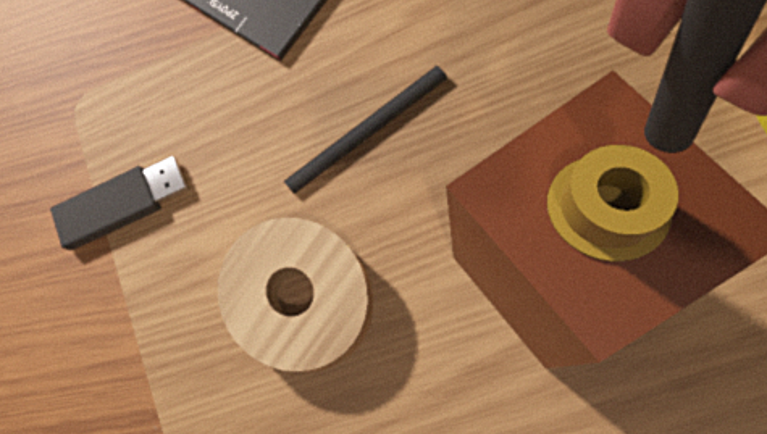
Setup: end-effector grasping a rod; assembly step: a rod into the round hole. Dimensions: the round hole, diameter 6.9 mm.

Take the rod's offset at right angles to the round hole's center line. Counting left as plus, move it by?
3 mm

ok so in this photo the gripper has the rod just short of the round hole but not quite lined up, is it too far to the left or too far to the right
too far to the right

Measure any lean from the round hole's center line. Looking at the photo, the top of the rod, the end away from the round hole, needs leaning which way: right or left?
right

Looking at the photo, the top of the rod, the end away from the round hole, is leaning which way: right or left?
left

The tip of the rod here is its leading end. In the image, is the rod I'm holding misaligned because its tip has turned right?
Yes

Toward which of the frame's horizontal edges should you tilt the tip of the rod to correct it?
Toward the top edge

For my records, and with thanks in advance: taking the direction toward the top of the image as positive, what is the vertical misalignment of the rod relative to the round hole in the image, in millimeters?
+3 mm

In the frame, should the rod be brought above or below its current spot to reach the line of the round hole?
Below

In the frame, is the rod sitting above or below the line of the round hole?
Above
